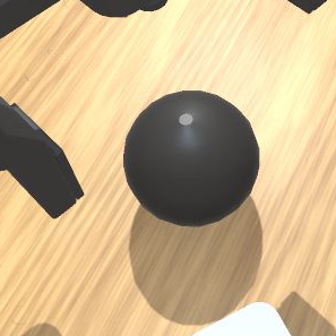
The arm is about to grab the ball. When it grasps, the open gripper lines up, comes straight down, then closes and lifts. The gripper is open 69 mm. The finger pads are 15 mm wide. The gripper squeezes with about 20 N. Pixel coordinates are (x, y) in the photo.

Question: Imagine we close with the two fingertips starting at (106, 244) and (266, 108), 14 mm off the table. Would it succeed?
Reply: Yes.
